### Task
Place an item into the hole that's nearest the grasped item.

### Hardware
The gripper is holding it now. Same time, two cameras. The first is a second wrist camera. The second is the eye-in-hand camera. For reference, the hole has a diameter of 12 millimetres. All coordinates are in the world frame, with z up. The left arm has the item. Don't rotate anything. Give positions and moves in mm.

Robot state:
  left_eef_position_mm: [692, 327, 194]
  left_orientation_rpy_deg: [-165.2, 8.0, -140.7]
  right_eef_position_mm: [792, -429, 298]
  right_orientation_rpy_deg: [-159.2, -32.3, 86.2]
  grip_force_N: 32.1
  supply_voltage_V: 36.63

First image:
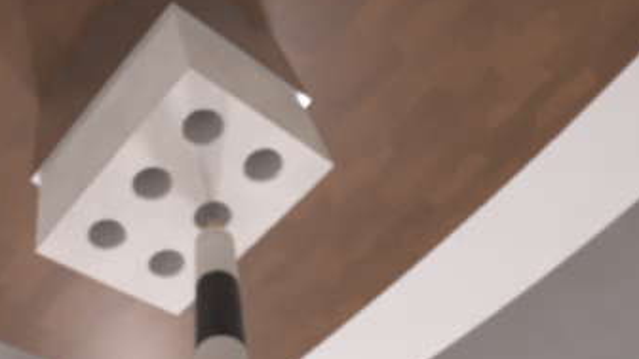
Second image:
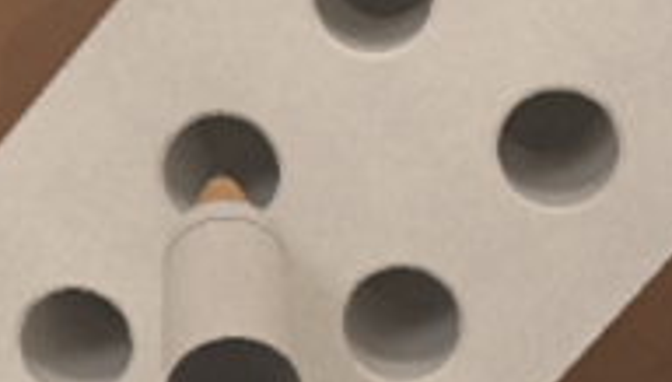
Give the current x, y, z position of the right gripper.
[792, -429, 298]
